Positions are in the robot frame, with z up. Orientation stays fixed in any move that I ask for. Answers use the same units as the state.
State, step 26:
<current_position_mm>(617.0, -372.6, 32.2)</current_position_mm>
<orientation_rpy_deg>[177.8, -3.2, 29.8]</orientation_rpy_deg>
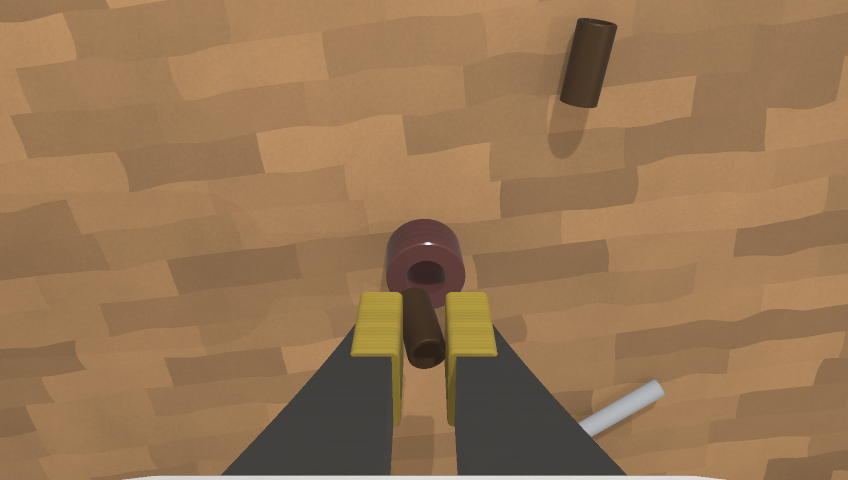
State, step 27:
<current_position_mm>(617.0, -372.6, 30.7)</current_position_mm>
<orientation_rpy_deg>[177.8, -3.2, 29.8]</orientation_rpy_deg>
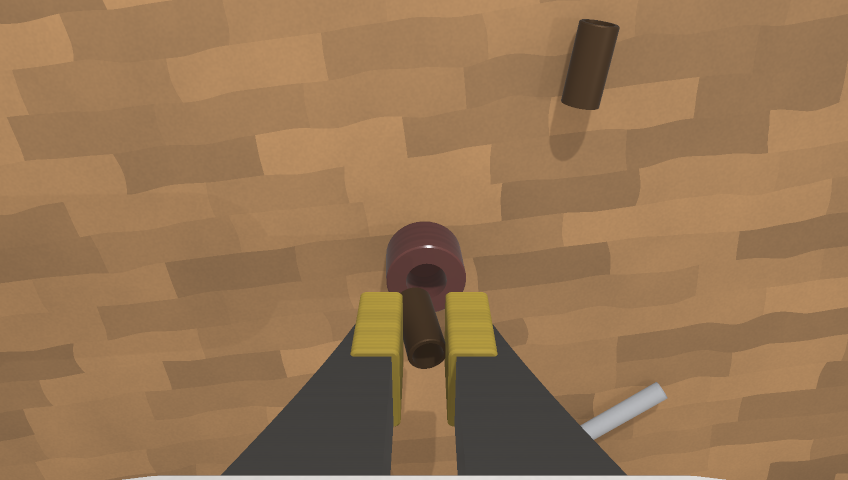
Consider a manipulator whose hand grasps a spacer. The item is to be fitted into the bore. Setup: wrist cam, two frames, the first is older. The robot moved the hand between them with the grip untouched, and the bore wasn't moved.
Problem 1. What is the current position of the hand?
(617.0, -372.6, 30.7)

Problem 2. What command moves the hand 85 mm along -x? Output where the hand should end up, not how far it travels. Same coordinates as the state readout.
(532.0, -372.6, 30.7)

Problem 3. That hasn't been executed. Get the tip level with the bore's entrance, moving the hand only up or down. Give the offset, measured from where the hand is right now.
(0.0, 0.0, -6.6)

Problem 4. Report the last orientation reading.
[177.8, -3.2, 29.8]
